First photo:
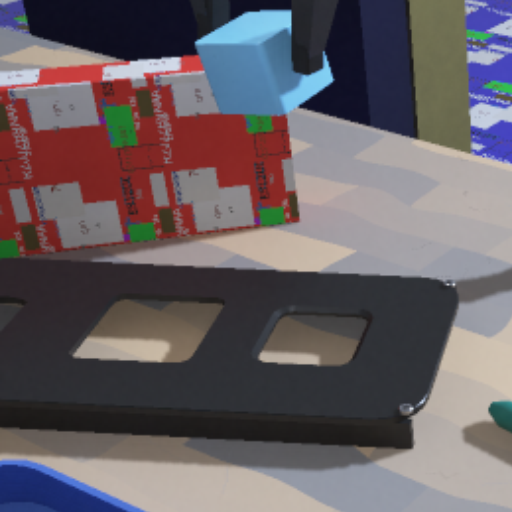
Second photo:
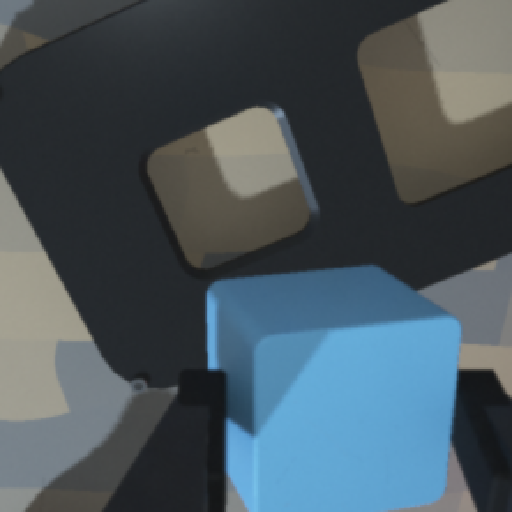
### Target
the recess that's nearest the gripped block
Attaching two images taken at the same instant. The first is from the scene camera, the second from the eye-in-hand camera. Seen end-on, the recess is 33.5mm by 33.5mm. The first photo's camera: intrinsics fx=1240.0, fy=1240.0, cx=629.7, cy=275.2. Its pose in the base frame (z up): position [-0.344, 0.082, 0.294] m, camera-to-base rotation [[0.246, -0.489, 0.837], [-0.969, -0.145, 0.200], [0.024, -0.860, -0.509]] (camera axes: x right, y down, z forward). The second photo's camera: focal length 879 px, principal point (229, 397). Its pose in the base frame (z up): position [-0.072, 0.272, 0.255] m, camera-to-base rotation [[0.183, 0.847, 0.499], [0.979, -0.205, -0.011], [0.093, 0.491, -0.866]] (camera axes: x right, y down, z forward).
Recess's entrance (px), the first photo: (313, 334)
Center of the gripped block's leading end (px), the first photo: (277, 96)
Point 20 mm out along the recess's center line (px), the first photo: (307, 287)
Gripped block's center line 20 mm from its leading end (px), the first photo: (257, 38)
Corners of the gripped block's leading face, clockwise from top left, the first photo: (217, 114), (271, 79), (336, 79), (284, 116)
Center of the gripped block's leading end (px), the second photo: (295, 359)
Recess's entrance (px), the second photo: (231, 194)
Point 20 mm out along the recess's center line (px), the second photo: (239, 219)
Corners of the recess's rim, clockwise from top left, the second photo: (139, 157), (271, 101), (317, 228), (194, 278)
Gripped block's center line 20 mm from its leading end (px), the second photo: (346, 414)
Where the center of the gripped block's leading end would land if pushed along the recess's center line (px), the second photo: (235, 187)
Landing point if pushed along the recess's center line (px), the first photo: (308, 335)
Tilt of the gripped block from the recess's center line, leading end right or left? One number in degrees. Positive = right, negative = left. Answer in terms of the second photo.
-11
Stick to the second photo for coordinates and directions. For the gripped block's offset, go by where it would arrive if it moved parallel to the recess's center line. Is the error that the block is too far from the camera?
No
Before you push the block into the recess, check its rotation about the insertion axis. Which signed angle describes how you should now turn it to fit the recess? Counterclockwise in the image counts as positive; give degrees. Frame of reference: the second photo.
+22°
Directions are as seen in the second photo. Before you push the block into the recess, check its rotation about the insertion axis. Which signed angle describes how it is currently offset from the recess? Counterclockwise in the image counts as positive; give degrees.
-22°
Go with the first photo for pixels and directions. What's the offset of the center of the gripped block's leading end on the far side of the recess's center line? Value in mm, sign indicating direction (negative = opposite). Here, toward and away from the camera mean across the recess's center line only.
-0.4
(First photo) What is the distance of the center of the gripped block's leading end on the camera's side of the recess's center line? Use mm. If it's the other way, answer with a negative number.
0.4
